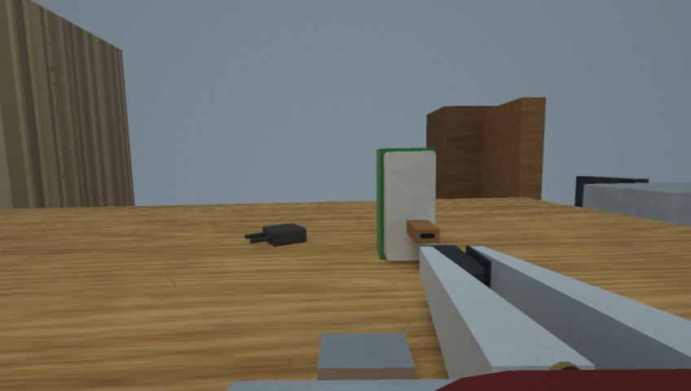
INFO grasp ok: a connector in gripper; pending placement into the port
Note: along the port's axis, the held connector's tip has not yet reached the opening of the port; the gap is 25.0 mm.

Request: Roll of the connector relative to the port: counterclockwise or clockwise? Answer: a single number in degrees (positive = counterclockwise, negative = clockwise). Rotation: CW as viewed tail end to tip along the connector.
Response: 0

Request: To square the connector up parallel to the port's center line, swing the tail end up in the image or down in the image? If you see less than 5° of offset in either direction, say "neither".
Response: neither
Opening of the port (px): (427, 235)
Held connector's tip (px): (439, 246)
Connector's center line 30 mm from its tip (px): (458, 264)
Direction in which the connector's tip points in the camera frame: [0.01, -0.10, 0.99]
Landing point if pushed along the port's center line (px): (427, 236)
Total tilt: 0°
